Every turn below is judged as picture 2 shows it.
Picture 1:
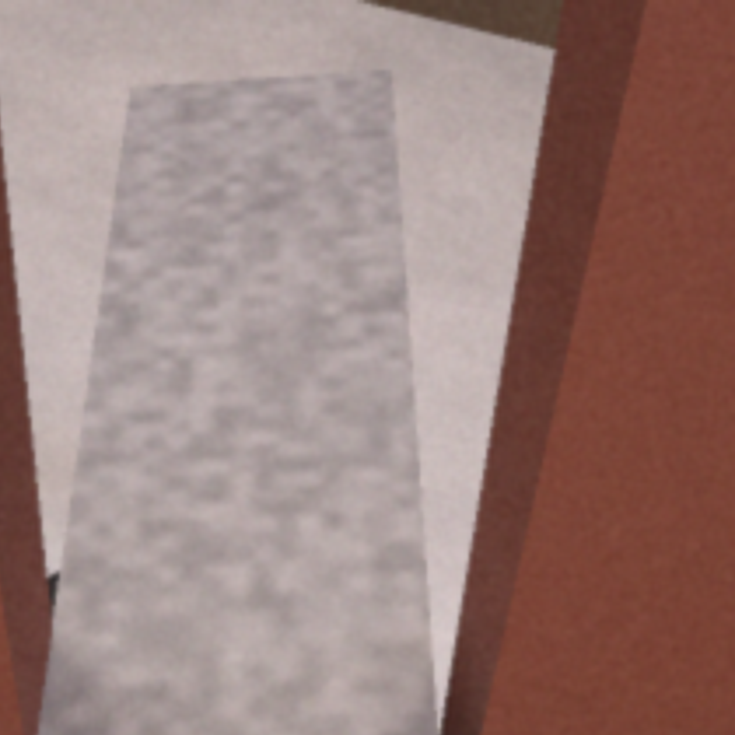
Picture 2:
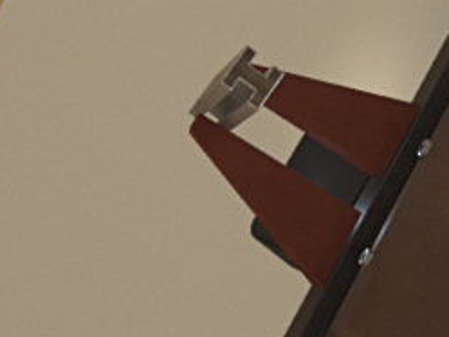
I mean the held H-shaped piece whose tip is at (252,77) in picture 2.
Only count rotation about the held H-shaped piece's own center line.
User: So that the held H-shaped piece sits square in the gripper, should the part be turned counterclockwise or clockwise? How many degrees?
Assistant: 5° counterclockwise
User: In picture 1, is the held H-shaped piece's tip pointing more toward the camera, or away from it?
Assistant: away
